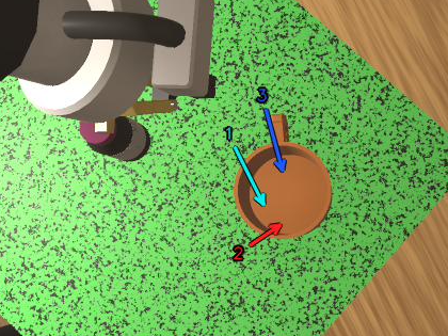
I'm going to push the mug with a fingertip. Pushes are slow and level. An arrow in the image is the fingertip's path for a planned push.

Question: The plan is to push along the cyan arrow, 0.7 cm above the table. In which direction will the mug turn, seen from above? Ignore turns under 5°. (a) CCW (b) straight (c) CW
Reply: a
